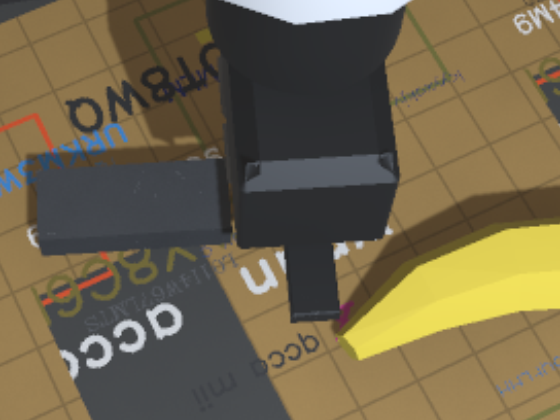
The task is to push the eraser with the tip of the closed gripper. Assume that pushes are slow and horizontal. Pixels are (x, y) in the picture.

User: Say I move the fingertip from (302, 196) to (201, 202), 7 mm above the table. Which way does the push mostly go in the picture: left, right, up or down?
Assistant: left

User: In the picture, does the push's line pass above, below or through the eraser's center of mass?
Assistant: Through it

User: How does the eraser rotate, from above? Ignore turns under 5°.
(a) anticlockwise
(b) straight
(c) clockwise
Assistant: b
